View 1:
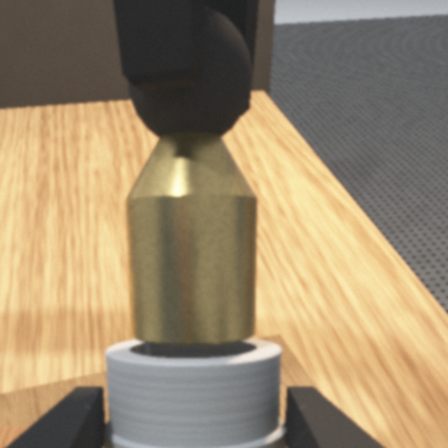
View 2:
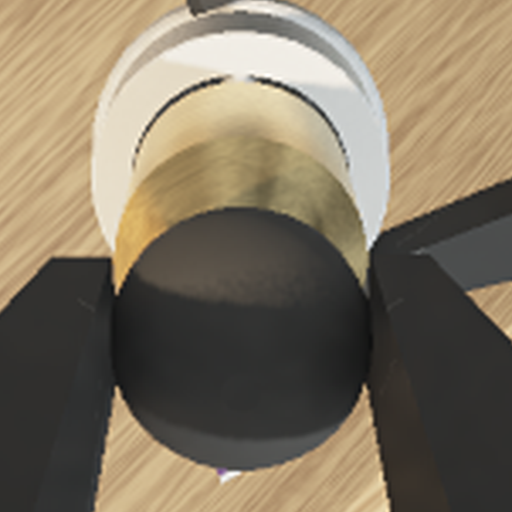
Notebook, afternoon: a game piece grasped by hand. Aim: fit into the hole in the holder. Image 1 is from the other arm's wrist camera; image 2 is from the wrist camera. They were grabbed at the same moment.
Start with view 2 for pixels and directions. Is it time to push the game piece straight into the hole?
Yes. It's lined up and straight, so push it straight in.
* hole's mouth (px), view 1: (193, 347)
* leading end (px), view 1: (193, 335)
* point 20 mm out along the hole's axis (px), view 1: (192, 254)
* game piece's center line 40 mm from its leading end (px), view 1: (190, 140)
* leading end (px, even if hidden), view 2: (240, 189)
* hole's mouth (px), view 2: (240, 183)
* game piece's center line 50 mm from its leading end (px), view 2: (241, 334)
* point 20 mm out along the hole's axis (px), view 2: (240, 230)
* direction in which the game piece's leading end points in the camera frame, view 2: [-0.01, -0.39, 0.92]
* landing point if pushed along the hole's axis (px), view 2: (240, 183)
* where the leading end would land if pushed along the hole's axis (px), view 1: (193, 347)
